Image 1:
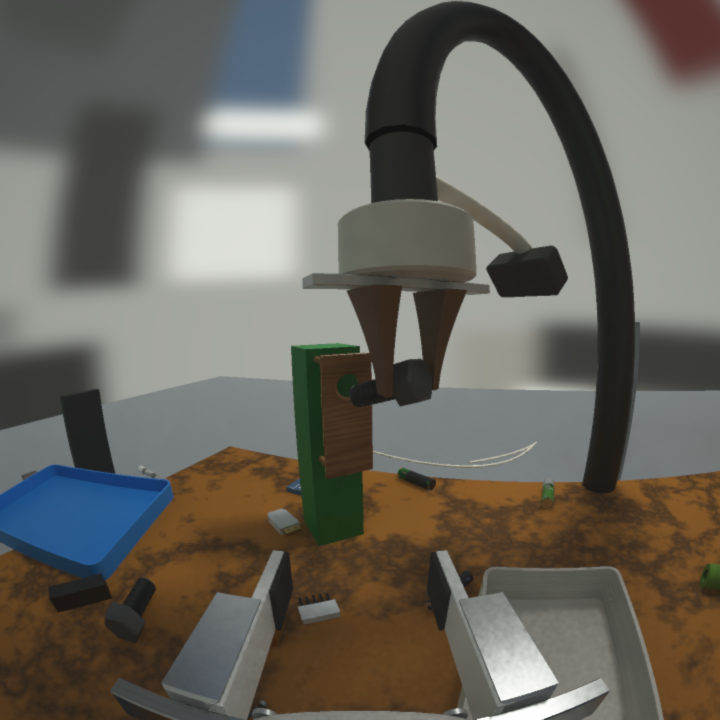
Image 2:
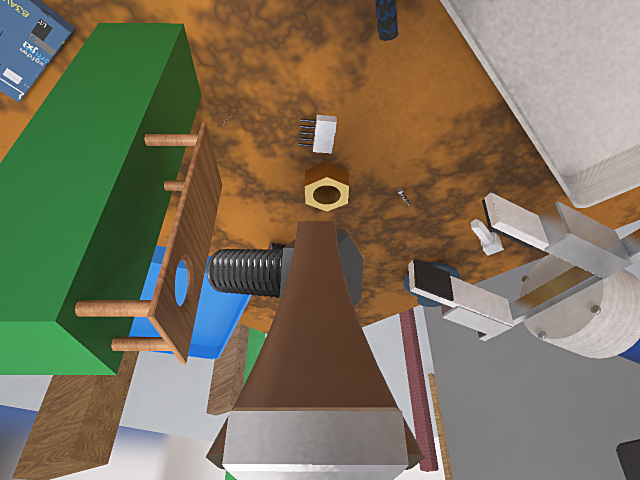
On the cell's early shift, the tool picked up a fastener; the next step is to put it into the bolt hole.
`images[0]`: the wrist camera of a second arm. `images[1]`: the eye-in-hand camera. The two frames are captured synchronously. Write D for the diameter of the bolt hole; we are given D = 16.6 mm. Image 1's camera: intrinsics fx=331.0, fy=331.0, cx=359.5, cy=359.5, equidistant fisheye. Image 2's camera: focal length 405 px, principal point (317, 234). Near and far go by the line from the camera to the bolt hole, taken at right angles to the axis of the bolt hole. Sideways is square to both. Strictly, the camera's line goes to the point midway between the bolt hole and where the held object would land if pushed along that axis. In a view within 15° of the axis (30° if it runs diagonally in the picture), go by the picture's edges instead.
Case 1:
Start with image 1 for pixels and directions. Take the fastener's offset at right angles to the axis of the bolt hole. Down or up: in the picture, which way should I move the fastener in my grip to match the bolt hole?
up

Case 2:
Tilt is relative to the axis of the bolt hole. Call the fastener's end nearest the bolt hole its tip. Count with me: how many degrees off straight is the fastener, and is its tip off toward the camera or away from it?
15 degrees, toward the camera.

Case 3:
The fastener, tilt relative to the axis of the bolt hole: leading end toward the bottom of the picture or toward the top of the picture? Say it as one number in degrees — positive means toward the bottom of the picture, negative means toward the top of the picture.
+28

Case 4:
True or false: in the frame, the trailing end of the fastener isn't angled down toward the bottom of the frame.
True

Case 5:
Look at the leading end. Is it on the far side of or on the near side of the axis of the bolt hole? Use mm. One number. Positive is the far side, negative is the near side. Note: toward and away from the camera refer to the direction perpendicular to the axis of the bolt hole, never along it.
+3

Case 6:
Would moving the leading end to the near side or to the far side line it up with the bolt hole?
near side
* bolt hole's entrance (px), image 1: (348, 385)
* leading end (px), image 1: (356, 396)
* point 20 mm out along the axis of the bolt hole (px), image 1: (361, 391)
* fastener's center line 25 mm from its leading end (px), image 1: (386, 388)
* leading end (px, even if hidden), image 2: (221, 270)
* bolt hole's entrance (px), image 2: (185, 283)
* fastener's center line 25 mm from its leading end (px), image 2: (276, 273)
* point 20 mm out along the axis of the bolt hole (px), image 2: (241, 283)
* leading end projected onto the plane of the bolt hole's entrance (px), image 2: (187, 270)
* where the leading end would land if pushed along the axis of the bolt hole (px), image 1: (349, 392)

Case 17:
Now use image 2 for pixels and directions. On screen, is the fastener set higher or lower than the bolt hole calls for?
higher

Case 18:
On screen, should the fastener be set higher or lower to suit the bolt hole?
lower
